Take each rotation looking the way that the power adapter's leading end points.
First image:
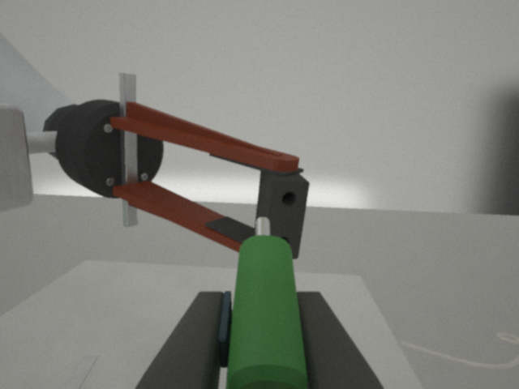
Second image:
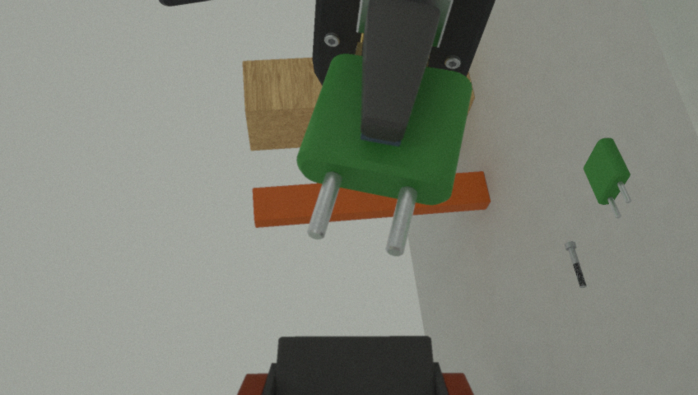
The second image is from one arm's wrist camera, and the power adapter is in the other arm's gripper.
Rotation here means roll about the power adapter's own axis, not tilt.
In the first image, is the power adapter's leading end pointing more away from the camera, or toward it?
away
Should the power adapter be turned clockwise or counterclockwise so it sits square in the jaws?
counterclockwise
